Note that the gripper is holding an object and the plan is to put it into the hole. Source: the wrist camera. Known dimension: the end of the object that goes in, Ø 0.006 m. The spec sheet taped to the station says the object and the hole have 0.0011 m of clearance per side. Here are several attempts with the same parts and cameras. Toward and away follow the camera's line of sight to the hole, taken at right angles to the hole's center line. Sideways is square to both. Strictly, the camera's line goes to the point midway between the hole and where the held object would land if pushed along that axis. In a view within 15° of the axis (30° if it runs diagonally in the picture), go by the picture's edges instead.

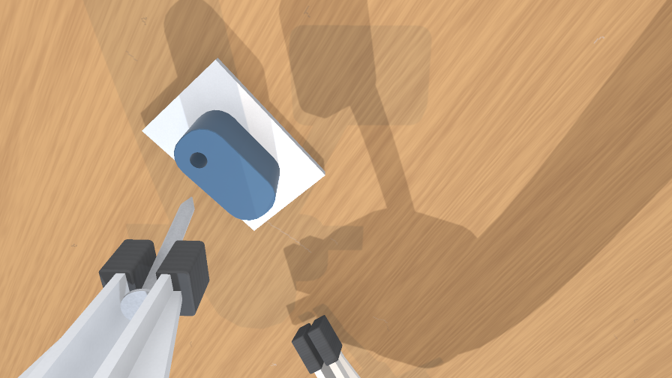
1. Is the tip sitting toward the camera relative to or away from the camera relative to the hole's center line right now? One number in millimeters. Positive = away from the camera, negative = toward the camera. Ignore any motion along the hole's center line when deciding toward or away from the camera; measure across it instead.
5.3
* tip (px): (191,197)
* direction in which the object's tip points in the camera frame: [-0.10, -0.46, 0.88]
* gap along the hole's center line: 23.5 mm

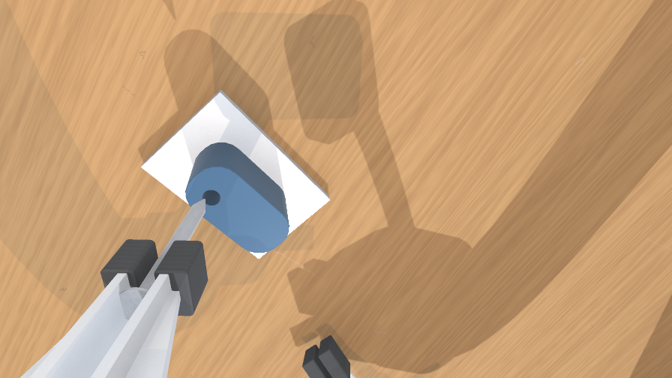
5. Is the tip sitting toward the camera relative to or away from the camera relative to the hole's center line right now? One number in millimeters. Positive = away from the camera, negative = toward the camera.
-3.9
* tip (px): (204,199)
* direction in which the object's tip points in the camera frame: [0.00, -0.44, 0.90]
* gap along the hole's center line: 10.1 mm

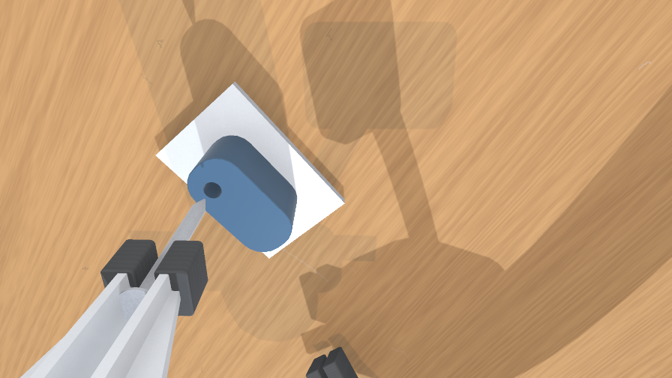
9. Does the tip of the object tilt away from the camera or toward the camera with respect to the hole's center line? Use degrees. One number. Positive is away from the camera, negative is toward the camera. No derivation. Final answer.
0
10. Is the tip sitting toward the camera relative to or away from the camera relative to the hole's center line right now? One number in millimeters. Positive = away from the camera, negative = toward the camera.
1.2
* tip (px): (204,199)
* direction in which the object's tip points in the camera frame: [0.00, -0.44, 0.90]
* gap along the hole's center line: 8.1 mm

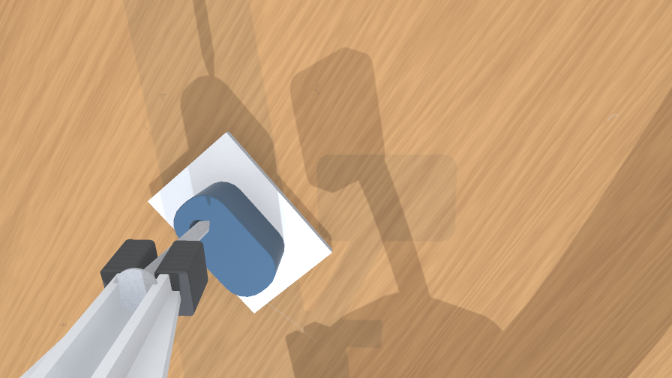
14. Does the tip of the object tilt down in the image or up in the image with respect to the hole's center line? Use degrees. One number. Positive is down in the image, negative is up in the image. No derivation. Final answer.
0
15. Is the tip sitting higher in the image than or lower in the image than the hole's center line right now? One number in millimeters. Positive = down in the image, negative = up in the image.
-4.6
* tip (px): (208,221)
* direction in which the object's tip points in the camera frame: [0.01, -0.22, 0.98]
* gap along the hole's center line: 4.5 mm

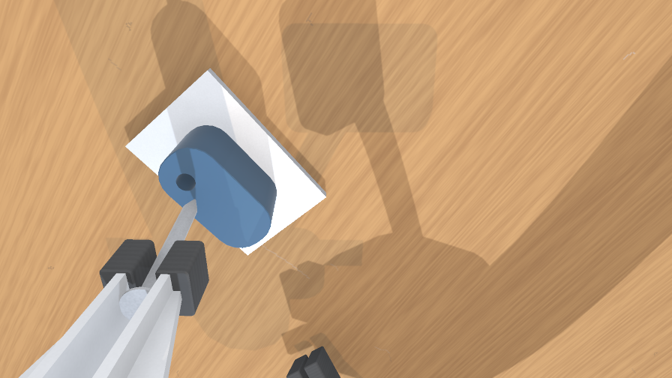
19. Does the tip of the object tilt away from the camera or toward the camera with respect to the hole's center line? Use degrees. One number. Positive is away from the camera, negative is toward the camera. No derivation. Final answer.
1
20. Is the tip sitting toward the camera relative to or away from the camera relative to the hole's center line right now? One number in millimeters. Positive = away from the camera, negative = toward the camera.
5.4
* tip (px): (194,199)
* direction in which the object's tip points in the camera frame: [-0.08, -0.44, 0.89]
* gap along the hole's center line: 0.2 mm

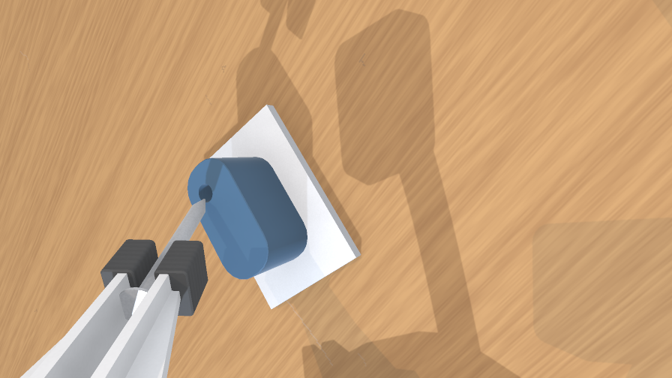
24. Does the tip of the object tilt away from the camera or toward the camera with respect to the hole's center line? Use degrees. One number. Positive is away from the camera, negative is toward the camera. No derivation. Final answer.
24
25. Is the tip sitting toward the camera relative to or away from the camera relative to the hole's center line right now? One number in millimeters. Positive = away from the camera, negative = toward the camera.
0.7
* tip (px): (204,199)
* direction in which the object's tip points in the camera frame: [0.00, -0.44, 0.90]
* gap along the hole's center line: 0.4 mm
